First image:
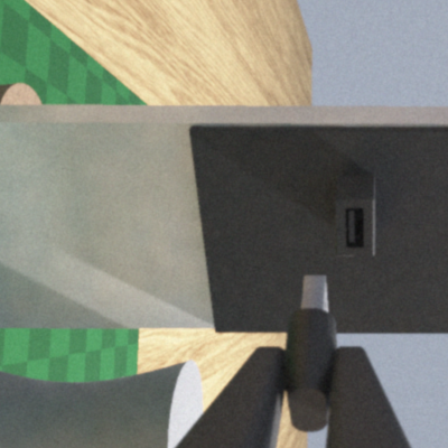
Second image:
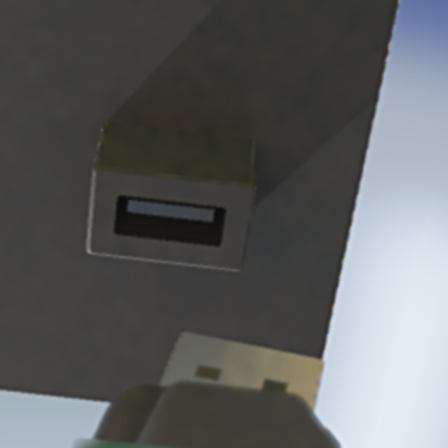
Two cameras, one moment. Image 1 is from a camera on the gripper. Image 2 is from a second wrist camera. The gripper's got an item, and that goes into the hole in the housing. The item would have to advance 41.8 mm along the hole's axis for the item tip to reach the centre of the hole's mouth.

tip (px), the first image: (316, 295)
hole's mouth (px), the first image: (354, 228)
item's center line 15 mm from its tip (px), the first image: (312, 349)
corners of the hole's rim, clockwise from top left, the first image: (345, 207), (363, 208), (364, 247), (346, 247)
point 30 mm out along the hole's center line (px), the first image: (350, 291)
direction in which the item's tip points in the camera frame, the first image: [-0.02, -0.61, 0.79]
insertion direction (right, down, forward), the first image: [0.00, -0.46, 0.89]
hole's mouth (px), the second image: (169, 221)
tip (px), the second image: (249, 367)
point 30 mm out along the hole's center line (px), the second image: (158, 355)
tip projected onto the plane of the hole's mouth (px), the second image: (242, 172)
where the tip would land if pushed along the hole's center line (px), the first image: (329, 204)

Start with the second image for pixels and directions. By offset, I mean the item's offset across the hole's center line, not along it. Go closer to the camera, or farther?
Farther.

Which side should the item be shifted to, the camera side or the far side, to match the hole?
The far side, 6 mm.

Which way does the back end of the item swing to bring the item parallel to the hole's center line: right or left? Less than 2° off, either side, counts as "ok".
right

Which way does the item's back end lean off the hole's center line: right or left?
left

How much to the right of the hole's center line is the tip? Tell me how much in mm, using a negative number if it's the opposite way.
8
